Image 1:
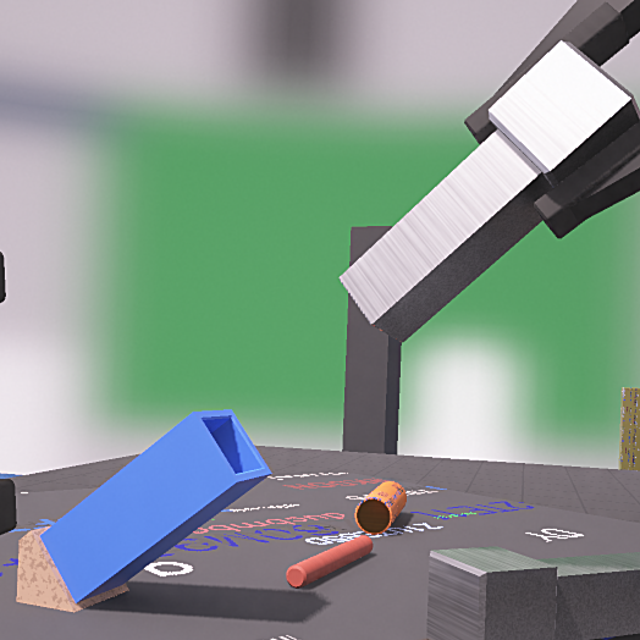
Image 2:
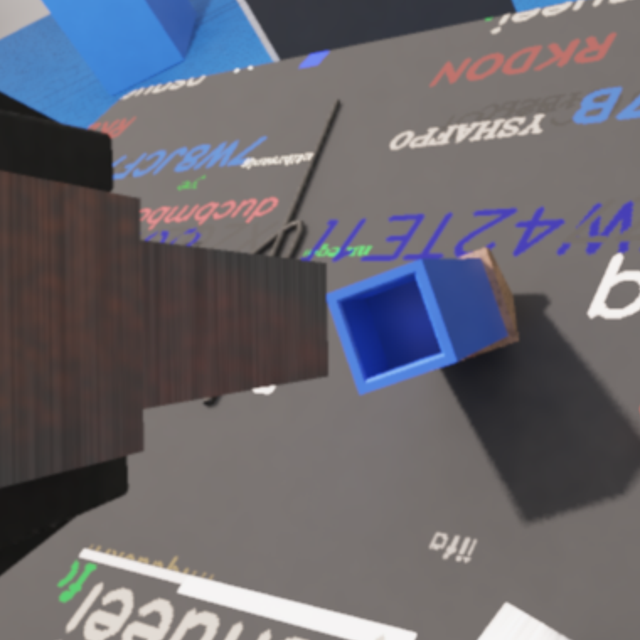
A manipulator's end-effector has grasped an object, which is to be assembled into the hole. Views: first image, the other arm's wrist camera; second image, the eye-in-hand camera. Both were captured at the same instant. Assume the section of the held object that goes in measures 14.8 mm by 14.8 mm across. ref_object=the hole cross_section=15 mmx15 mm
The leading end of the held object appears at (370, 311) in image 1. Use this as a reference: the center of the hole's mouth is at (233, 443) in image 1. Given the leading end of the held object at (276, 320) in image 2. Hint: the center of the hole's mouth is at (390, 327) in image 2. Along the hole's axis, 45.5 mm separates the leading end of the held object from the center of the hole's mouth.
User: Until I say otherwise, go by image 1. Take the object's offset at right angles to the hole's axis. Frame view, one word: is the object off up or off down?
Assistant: up
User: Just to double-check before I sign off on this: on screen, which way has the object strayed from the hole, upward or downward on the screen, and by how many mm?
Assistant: Upward, 4.7 mm
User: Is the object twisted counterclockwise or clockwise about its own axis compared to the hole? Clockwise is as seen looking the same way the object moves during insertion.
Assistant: Clockwise
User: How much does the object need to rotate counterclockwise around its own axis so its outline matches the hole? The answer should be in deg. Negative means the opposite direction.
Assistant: +18
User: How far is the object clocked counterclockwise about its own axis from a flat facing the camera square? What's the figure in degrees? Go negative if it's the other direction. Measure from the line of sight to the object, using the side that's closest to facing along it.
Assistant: -33
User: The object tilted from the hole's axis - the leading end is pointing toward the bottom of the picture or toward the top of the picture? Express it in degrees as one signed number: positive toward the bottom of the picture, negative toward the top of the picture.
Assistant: +4
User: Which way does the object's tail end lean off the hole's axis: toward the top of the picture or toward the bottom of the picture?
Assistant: Up
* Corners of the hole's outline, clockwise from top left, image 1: (202, 419), (232, 416), (263, 467), (236, 473)
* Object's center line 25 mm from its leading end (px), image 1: (456, 233)
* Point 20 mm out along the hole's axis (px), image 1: (296, 395)
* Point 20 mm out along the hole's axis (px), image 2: (353, 337)
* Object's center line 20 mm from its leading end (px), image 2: (197, 322)
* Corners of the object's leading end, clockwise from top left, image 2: (225, 267), (327, 263), (329, 376), (227, 377)
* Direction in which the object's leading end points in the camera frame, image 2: [0.26, 0.02, 0.97]
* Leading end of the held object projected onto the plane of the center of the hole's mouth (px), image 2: (379, 303)
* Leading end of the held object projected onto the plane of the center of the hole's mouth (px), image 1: (223, 427)
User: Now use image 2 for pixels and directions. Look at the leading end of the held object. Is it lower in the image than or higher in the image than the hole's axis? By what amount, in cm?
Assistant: 0.47 cm higher
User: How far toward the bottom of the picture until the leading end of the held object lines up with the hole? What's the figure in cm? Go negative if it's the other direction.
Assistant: +0.47
